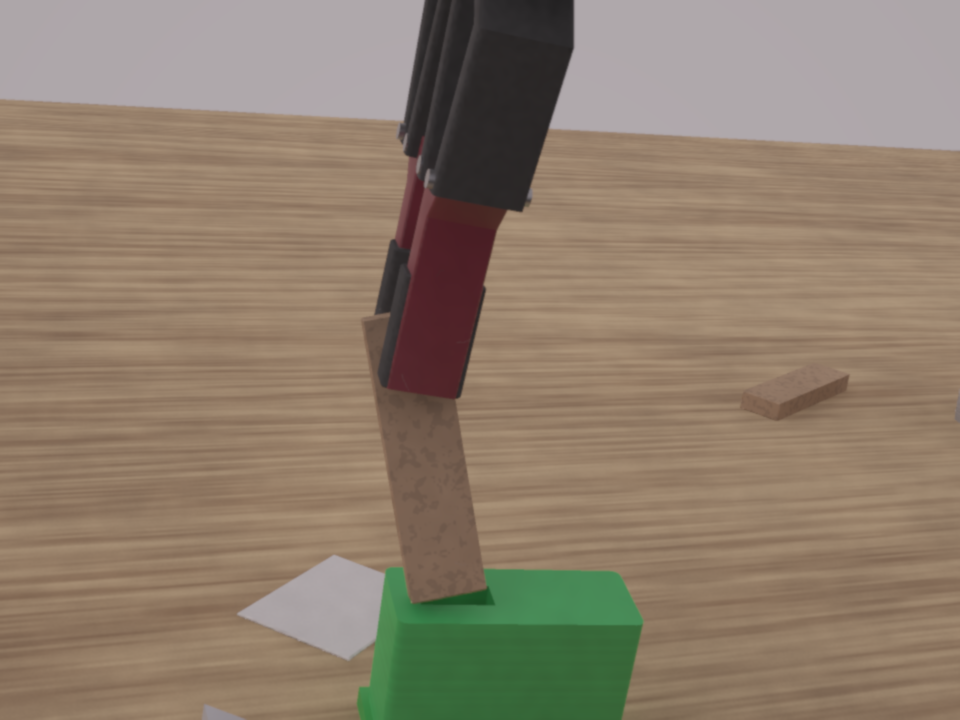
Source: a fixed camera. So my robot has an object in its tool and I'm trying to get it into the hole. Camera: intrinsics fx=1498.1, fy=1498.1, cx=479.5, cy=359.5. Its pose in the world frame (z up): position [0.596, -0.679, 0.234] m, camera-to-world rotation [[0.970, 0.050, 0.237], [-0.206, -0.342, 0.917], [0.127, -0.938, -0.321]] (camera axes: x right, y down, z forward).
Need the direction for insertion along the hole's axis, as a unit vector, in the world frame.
[0.00, 0.08, -1.00]
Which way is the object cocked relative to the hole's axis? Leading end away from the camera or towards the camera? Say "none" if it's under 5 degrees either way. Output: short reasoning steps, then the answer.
If it were straight, the object would be seen about 58° from end-on
It's seen about 75° from end-on
Its back end leans 75 - 58 = 17° away from the camera, so its leading end points towards the camera
So: Towards
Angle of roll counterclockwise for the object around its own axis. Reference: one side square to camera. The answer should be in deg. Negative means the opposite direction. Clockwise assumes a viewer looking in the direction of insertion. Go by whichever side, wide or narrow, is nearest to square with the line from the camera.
6
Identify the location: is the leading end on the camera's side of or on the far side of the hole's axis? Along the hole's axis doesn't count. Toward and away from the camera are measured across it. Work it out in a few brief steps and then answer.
Leading end at (447, 593), hole at (455, 595)
Gap along the axis ≈ 3.8 mm
Pushed straight in, it lands at (445, 605)
Its miss has a component of 11.3 px towards the camera
Scale that way ≈ 2.03 px/mm
Offset = 11.3 / 2.03 = 5.6 mm
So: Camera's side
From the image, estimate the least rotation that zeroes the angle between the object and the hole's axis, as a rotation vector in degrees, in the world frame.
[20, 14, 1]
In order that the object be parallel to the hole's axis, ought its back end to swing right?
Yes
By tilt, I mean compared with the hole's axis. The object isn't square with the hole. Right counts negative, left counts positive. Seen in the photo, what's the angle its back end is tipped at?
18°
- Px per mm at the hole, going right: 3.7
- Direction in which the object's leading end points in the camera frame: [0.16, 0.98, 0.11]
